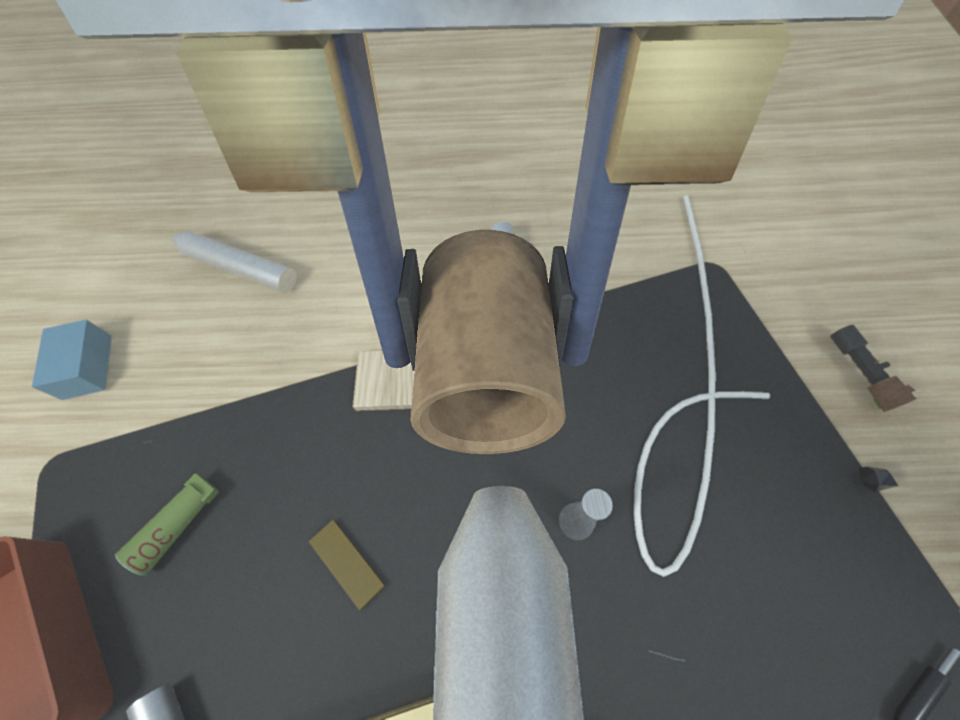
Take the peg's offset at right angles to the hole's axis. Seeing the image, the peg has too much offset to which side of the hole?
The right
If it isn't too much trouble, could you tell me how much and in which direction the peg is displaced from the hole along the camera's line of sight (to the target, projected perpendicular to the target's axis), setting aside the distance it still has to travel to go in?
4.6 mm away from the camera
